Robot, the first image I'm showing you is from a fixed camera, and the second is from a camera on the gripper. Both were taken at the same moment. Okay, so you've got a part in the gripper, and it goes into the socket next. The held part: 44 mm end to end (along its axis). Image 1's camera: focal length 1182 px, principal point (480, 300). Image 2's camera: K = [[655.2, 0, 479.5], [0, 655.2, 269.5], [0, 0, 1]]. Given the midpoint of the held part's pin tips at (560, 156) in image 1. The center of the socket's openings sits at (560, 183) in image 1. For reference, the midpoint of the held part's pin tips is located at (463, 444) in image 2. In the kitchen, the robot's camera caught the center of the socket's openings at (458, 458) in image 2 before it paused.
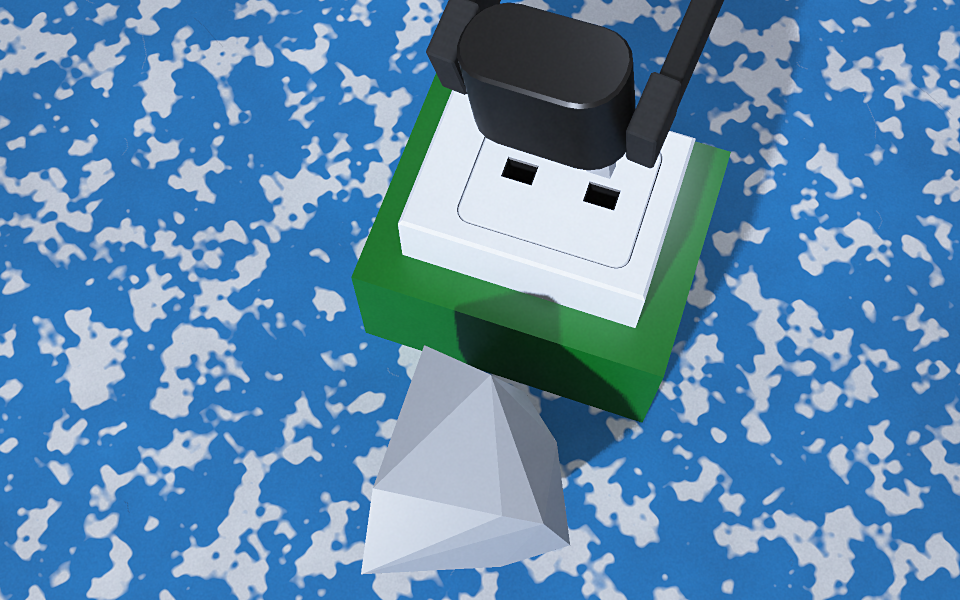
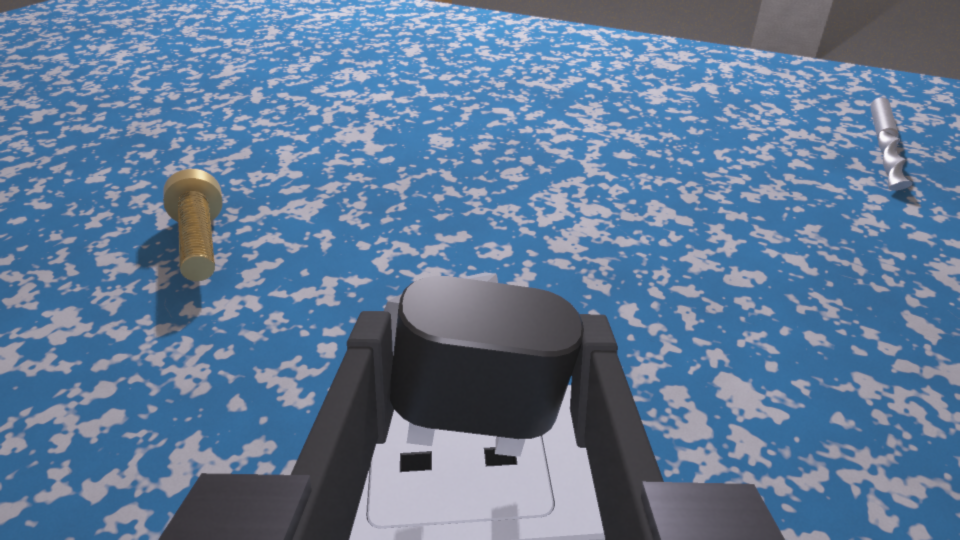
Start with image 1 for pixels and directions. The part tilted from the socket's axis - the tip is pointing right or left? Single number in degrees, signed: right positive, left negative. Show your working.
Tip at (560, 156)
30 mm back along its center line: (549, 88)
If it were straight, that would be at (568, 93)
The difference has a component of 20.3 px left
At about 4.41 px/mm, that's 20.3 / 4.41 = 4.6 mm
Its tail end leans asin(4.6 / 30) = 9° that way, so its tip points right
So: 9

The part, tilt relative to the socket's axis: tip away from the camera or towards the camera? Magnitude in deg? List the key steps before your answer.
Tip at (560, 156)
30 mm back along its center line: (549, 88)
If it were straight, that would be at (568, 93)
The difference has a component of 3.3 px away from the camera
At about 3.8 px/mm, that's 3.3 / 3.8 = 0.9 mm
Its tail end leans asin(0.9 / 30) = 2° that way, so its tip points towards the camera
So: 2° towards

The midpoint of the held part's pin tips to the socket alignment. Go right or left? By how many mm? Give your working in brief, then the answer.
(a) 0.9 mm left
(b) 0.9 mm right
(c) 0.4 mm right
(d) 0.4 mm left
Tip at (560, 156), socket at (560, 183)
Gap along the axis ≈ 8.8 mm
Pushed straight in, it lands at (558, 173)
Its miss has a component of 3.5 px left
Scale that way ≈ 3.9 px/mm
Offset = 3.5 / 3.9 = 0.9 mm
So: b

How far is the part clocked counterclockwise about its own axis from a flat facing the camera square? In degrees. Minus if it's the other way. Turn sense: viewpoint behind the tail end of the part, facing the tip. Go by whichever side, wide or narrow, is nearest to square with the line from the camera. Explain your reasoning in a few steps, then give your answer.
Across its tip, its midline runs from (509, 140) to (613, 173)
Square to the camera, that would run from (504, 166) to (616, 146)
So it's rolled about 31° clockwise
So: -31

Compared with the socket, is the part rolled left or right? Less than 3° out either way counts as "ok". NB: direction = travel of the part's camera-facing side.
left

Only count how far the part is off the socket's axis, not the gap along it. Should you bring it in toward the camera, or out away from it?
In toward the camera
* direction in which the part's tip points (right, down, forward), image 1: [0.15, 0.41, 0.90]
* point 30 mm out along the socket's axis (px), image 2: (455, 377)
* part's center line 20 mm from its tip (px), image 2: (475, 389)
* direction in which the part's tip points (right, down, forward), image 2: [-0.15, 0.80, 0.58]
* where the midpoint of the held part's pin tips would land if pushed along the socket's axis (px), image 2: (464, 466)

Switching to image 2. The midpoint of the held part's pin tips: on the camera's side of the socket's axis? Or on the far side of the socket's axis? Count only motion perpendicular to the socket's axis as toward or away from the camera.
camera's side

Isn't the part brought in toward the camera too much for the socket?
Yes
